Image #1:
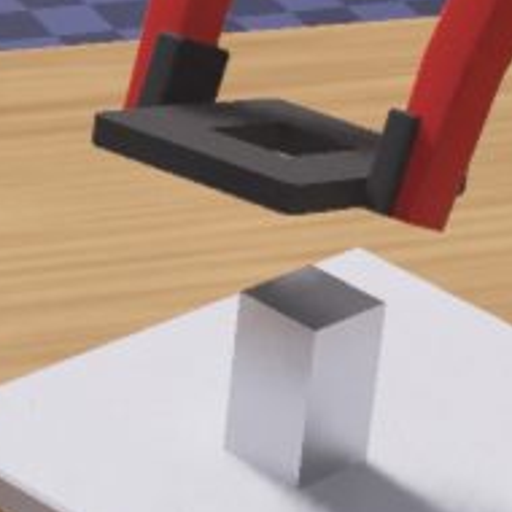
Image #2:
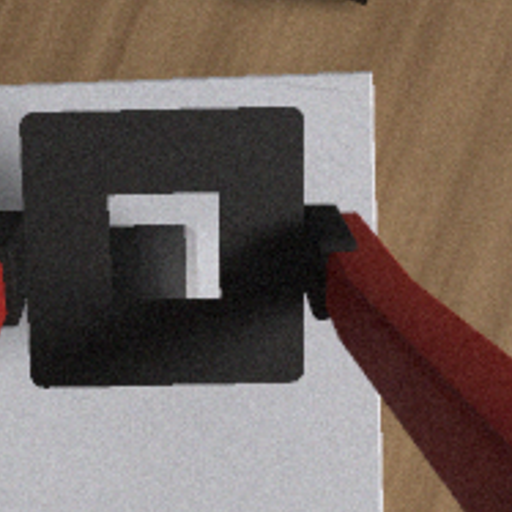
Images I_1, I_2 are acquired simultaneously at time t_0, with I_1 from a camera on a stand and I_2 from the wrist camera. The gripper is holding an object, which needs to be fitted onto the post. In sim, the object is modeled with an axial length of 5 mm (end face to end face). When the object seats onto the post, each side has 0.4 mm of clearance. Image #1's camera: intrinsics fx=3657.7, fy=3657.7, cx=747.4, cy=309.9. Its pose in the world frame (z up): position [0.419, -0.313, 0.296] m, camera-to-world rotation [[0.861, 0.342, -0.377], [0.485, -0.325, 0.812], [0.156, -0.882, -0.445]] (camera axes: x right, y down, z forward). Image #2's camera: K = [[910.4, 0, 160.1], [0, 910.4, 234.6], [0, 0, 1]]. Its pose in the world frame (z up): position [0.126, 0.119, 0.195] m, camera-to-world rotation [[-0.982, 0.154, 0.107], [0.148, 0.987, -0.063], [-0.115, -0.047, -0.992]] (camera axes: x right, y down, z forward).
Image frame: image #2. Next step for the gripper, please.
Swing the object's tail end 6.5 deg to the left and 10.6 deg toward the top of the picture, pivoting on its leading end. Shift the object 0.65 cm to the left and 0.37 cm toward the bottom of the picture. Then push it straight on.
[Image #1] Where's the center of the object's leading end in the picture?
(279, 169)
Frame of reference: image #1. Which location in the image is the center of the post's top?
(313, 297)
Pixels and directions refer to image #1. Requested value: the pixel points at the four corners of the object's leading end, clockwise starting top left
(84, 143), (270, 126), (469, 195), (288, 217)
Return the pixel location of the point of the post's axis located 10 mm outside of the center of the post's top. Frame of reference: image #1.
(320, 239)
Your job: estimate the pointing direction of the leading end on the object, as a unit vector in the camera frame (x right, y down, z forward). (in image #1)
[-0.18, 0.95, 0.24]
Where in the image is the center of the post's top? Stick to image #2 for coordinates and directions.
(140, 270)
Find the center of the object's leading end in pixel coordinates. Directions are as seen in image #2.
(164, 245)
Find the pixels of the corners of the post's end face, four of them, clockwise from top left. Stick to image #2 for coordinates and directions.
(95, 225), (185, 224), (186, 315), (96, 316)
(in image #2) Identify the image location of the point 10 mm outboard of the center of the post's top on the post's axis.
(132, 269)
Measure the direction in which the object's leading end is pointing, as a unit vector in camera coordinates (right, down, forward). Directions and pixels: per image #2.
[0.00, -0.14, 0.99]
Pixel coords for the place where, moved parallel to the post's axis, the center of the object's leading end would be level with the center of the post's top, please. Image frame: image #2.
(177, 249)
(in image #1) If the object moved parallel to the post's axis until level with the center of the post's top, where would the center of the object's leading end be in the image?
(266, 287)
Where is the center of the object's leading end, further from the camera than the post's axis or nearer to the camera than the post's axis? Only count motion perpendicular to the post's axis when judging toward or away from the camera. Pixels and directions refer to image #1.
further
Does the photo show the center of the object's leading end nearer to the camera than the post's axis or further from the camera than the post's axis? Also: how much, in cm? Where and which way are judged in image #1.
0.15 cm further
